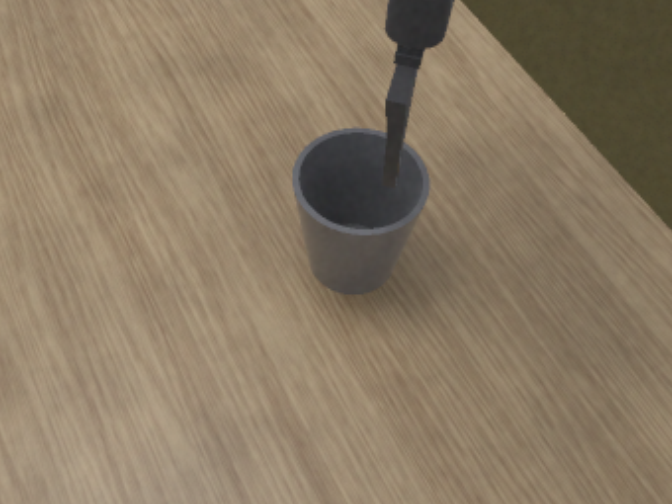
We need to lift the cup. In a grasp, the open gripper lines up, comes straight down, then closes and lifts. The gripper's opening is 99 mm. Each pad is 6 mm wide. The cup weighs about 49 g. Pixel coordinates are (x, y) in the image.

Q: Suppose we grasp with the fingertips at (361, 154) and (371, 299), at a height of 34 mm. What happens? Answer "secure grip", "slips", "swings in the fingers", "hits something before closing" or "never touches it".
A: secure grip
